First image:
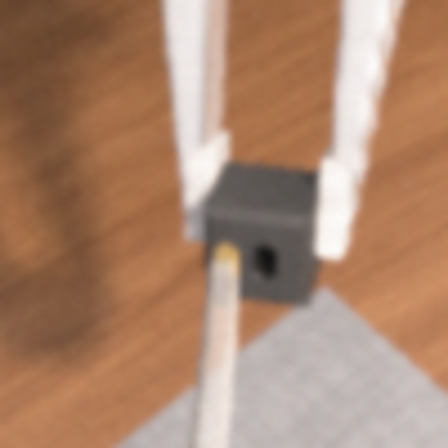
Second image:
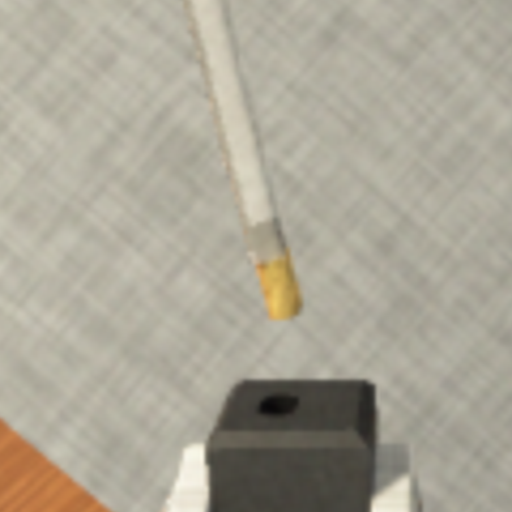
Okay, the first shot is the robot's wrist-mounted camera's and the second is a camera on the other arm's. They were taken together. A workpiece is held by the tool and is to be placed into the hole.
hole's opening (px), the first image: (265, 262)
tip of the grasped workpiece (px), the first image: (226, 261)
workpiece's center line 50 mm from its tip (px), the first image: (210, 424)
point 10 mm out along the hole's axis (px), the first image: (255, 290)
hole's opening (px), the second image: (278, 404)
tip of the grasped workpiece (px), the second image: (286, 309)
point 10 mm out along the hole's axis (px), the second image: (274, 340)
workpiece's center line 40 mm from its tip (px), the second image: (209, 11)
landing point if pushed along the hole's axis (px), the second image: (294, 438)
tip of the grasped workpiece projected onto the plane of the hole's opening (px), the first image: (247, 210)
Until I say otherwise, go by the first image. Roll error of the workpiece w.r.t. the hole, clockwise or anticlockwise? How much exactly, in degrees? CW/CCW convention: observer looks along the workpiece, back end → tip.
Hard to tell from this view: somewhere between 26 degrees clockwise and 9 degrees anticlockwise. I'd look again from closer, or from another side.
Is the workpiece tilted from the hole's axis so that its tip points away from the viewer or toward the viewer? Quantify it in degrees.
away, 7 degrees
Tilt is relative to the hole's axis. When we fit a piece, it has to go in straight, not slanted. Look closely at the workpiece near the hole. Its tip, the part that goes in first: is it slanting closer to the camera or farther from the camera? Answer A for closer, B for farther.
B
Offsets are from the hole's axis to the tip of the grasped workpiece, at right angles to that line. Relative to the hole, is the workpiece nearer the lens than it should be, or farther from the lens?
Nearer
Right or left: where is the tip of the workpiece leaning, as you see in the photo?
left
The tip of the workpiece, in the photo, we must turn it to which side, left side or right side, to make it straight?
right
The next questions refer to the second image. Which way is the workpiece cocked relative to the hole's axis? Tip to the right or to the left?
right
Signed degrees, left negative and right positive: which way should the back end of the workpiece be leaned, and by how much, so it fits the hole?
+11°
